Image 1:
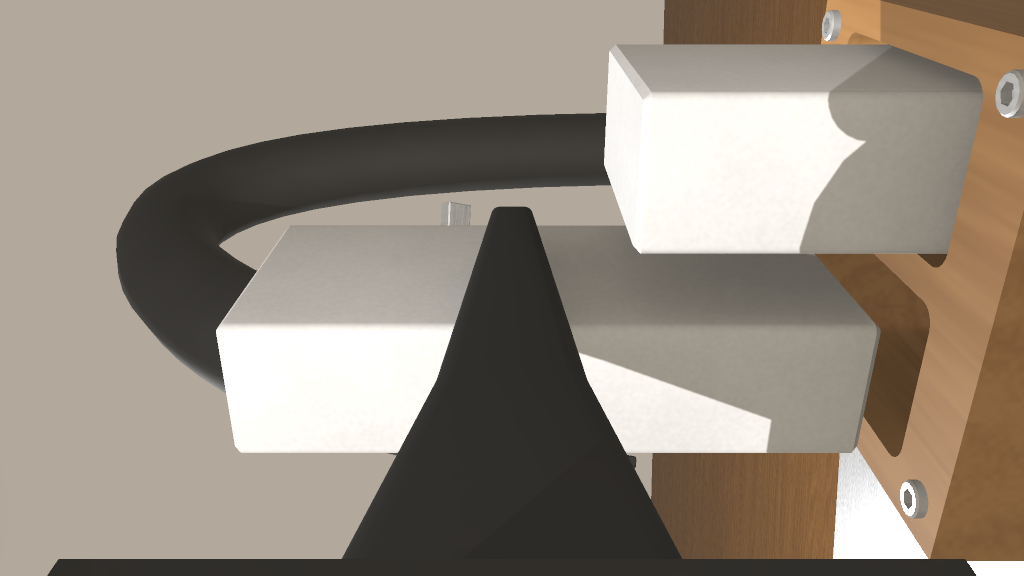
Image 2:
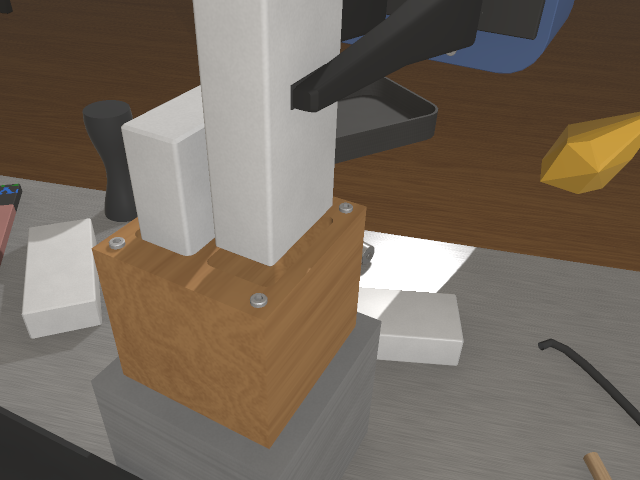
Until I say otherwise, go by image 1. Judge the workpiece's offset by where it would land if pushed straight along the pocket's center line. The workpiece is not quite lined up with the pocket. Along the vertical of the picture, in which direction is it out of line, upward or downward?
Downward
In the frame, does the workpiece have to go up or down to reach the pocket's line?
It has to go up in the frame.
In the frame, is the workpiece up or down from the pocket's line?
It's down from the line in the frame.
